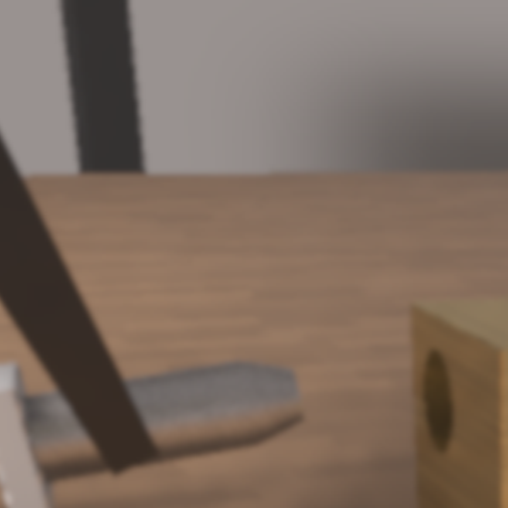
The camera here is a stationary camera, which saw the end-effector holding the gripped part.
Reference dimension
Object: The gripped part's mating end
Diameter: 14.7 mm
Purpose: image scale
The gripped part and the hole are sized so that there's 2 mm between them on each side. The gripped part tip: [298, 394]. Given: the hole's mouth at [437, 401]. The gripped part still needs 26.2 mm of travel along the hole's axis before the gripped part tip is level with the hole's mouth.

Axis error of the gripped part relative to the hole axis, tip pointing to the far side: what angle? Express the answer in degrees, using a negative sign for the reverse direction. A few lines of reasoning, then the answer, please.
If it were straight, the gripped part would be seen about 78° from end-on
It's seen about 86° from end-on
Its back end leans 86 - 78 = 8° to the far side, so its tip points to the near side
=> -8
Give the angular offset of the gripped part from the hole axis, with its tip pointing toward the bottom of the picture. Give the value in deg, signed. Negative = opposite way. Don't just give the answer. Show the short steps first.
Tip at [298, 394]
30 mm back along its center line: [123, 424]
If it were straight, that would be at [120, 404]
The difference has a component of 21.1 px toward the bottom of the picture
At about 6.11 px/mm, that's 21.1 / 6.11 = 3.5 mm
Its back end leans asin(3.5 / 30) = 7° that way, so its tip points toward the top of the picture
=> -7
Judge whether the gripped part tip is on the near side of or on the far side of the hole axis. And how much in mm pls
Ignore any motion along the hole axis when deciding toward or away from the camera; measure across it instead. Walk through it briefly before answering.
Tip at [298, 394], hole at [437, 401]
Gap along the axis ≈ 26.2 mm
Pushed straight in, it lands at [442, 387]
Its miss has a component of 6.0 px to the near side
Scale that way ≈ 1.56 px/mm
Offset = 6.0 / 1.56 = 3.8 mm
=> 3.8 mm to the near side
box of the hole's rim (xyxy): [422, 348, 453, 453]
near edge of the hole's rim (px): [452, 400]
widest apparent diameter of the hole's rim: 105 px
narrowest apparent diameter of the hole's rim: 29 px
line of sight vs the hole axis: 74 deg
